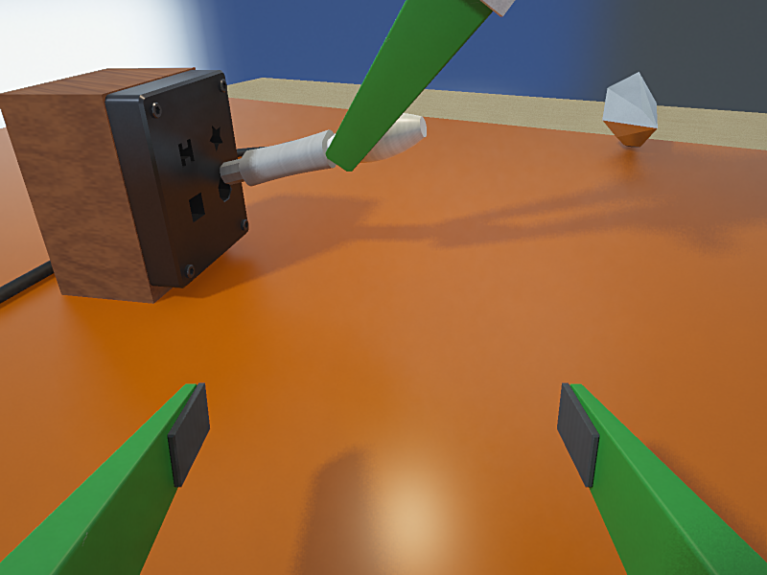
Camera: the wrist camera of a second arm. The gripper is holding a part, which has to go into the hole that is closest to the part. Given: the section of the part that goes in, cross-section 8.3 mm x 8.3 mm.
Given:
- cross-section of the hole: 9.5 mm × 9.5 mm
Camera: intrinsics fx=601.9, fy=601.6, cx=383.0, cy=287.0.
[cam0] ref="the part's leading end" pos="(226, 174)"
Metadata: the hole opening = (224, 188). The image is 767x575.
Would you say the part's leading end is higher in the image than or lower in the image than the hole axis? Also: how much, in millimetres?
higher, 6 mm
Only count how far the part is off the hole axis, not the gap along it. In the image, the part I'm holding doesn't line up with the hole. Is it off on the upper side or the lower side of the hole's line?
upper
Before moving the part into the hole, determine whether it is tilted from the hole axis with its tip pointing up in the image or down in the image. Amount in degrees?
down, 13°
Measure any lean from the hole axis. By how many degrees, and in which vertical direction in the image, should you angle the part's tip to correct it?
13° up
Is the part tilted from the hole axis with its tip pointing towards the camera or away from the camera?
away
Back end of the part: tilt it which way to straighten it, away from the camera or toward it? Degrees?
Away from the camera, 7°
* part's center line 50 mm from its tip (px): (337, 147)
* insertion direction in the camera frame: [-0.97, -0.08, 0.23]
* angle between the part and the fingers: 38°
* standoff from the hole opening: 1 mm
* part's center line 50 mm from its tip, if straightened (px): (345, 178)
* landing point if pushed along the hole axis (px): (223, 173)
